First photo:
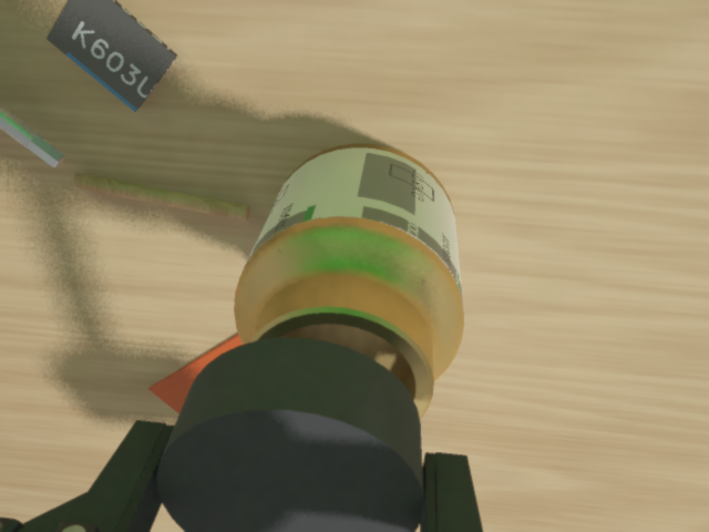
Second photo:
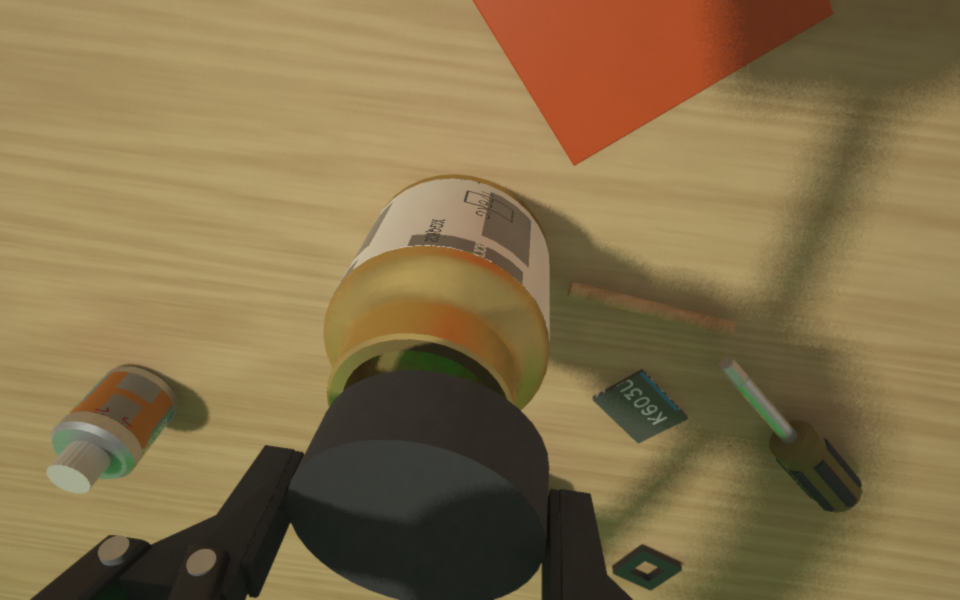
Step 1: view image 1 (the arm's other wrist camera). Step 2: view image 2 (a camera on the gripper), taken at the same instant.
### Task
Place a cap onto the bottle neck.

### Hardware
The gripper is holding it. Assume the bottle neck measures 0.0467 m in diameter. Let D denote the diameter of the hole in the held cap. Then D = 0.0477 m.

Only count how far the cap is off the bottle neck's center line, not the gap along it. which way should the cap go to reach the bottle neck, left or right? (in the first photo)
right
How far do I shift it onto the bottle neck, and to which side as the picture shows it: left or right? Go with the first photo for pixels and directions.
5.8 mm to the right
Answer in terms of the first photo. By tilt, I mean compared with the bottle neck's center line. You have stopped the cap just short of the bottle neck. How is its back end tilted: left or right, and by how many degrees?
Right, 2.2°
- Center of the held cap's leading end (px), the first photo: (303, 425)
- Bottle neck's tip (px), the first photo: (336, 385)
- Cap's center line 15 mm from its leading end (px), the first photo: (292, 484)
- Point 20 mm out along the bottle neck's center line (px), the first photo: (324, 453)
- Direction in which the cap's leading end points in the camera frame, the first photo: [0.06, -0.55, 0.83]
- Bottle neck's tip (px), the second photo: (419, 411)
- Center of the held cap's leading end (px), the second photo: (433, 458)
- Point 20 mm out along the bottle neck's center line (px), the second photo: (401, 477)
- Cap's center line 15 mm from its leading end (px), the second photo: (418, 515)
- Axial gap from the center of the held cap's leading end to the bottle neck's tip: 13.3 mm
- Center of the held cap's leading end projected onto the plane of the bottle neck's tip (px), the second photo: (442, 415)
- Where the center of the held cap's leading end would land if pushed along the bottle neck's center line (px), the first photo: (312, 382)
